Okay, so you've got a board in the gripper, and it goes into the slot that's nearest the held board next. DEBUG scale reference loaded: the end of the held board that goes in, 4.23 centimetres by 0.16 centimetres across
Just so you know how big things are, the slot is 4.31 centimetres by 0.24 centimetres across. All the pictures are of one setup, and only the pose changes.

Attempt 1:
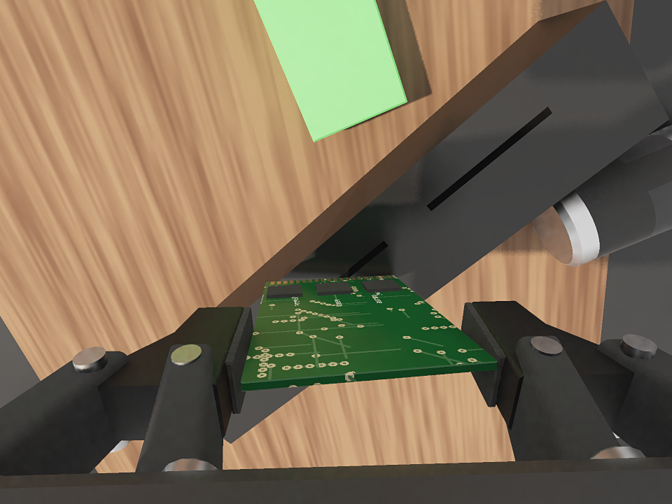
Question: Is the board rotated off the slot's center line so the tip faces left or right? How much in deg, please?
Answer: 6.2 degrees left
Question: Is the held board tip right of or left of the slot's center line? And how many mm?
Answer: 2 mm left
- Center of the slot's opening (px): [336, 283]
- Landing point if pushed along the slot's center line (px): [330, 276]

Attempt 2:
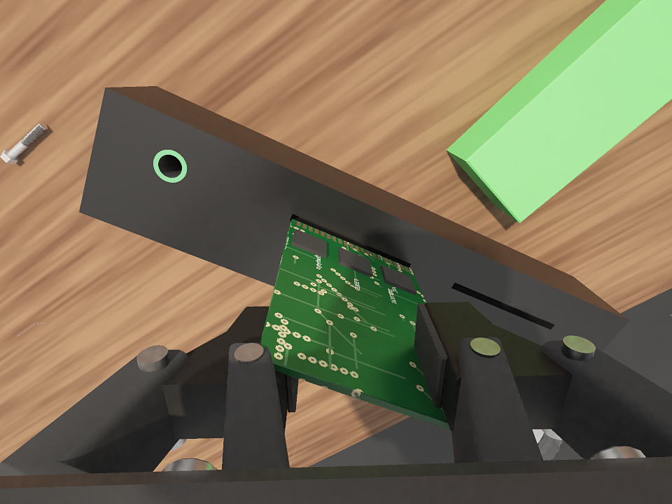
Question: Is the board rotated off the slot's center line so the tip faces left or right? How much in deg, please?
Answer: 0.0 degrees
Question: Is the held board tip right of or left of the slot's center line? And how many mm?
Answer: 0 mm
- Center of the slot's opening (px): [352, 242]
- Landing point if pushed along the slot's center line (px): [351, 243]

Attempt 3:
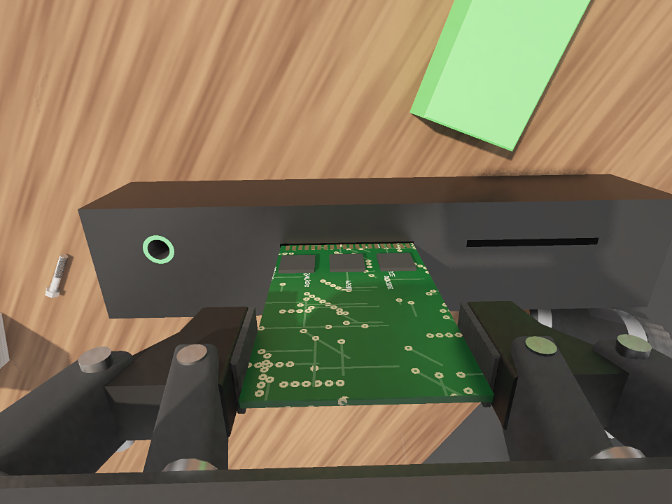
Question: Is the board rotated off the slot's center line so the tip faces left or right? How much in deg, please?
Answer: 0.0 degrees
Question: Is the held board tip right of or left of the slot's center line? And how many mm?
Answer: 0 mm
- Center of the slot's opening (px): [347, 246]
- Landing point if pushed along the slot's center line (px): [347, 246]

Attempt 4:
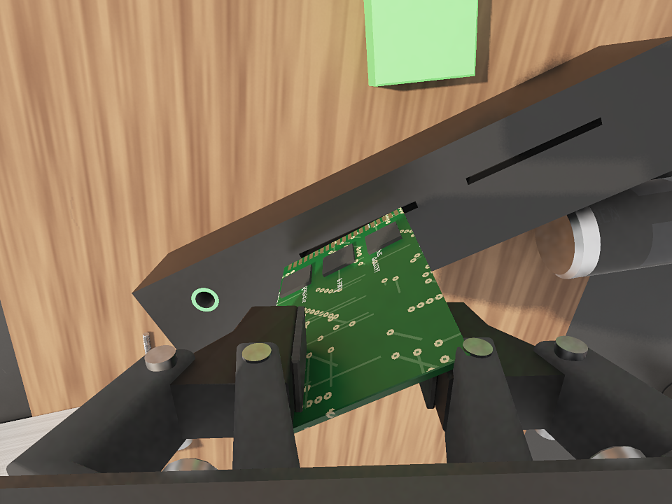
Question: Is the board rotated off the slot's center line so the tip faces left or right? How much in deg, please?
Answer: 1.0 degrees right
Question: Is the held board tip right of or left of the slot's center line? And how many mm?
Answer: 5 mm left
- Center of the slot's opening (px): [357, 231]
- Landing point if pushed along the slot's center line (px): [341, 231]

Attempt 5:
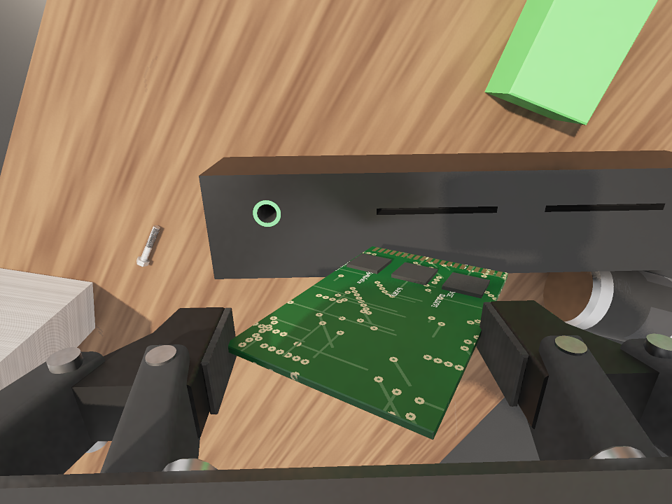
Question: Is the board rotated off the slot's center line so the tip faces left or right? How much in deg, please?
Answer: 32.4 degrees right
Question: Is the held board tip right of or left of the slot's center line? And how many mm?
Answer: 6 mm left
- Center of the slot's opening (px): [437, 210]
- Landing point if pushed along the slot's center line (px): [417, 233]

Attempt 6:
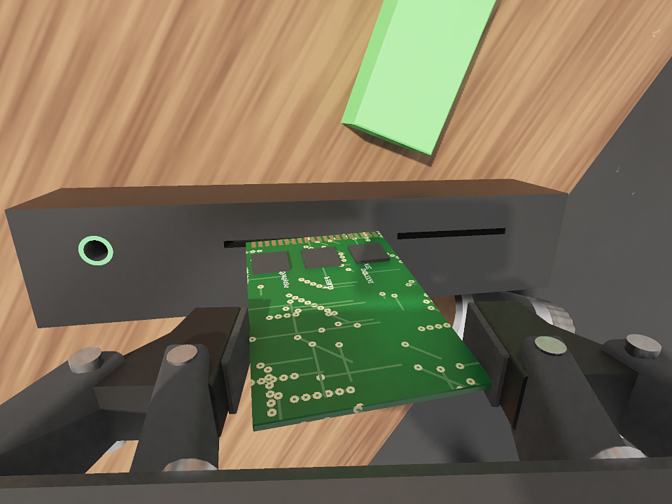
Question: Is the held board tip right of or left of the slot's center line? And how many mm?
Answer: 8 mm right
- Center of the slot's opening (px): [289, 241]
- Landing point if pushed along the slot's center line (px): [309, 229]
